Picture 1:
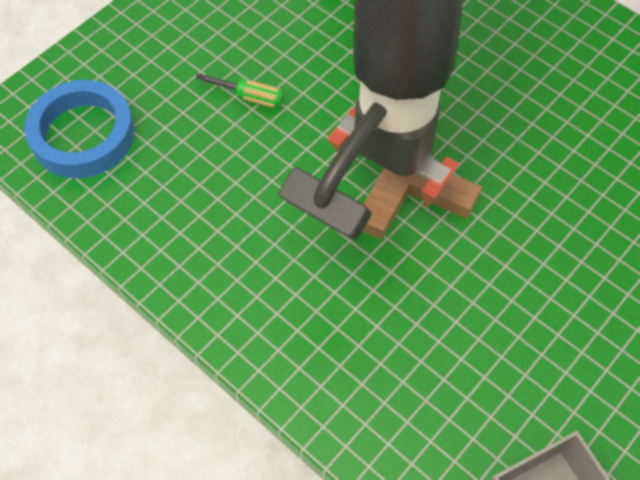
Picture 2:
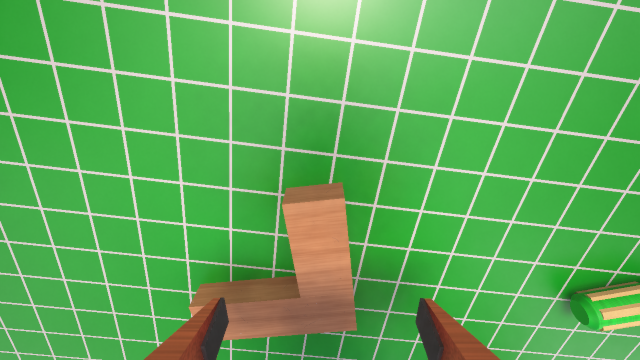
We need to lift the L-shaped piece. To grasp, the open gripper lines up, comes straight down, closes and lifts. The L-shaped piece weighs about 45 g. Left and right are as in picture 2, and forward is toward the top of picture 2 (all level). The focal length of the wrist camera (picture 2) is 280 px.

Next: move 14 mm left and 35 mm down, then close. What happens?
It's held firmly, and lifts cleanly.

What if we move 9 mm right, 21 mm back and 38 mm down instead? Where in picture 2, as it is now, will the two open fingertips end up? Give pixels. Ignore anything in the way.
(267, 281) and (407, 281)

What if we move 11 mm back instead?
(230, 326) and (413, 327)
